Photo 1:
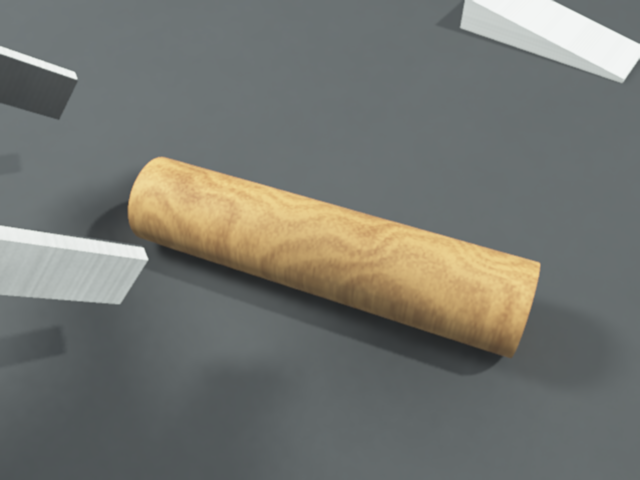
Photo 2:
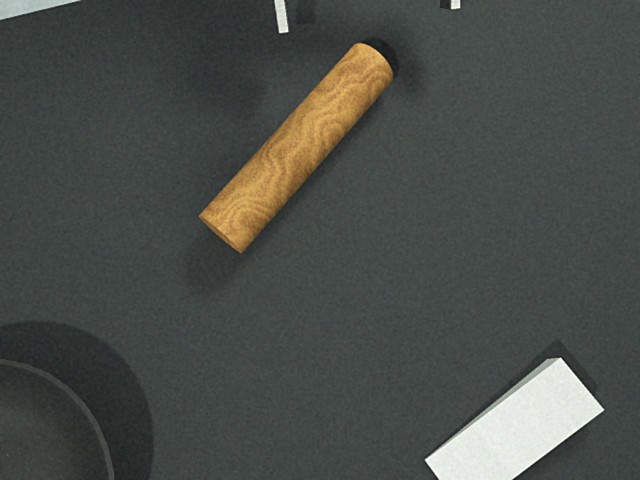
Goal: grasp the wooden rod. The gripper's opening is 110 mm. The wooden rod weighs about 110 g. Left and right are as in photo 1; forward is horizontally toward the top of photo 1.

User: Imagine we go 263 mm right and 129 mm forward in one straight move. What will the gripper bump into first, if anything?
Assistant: The wooden rod
